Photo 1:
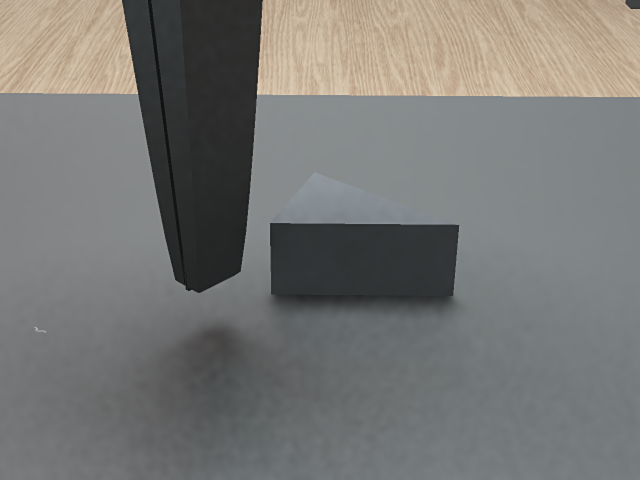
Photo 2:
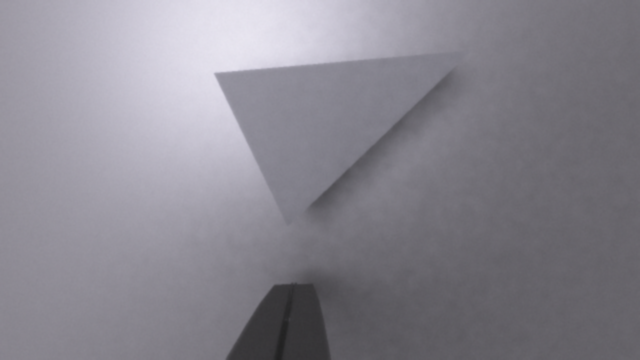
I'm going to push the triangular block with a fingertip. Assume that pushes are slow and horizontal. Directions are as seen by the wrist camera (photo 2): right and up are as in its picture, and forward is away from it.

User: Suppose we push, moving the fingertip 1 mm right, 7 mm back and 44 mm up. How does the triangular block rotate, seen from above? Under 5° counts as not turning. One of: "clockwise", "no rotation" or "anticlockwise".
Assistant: clockwise
